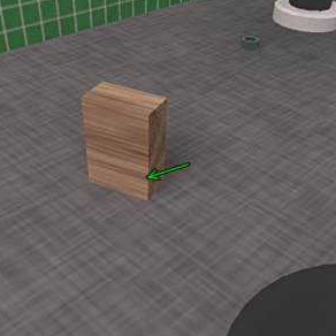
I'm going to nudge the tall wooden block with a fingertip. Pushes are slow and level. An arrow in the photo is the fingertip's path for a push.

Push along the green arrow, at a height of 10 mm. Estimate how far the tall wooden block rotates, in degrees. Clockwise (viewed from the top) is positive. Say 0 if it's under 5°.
22
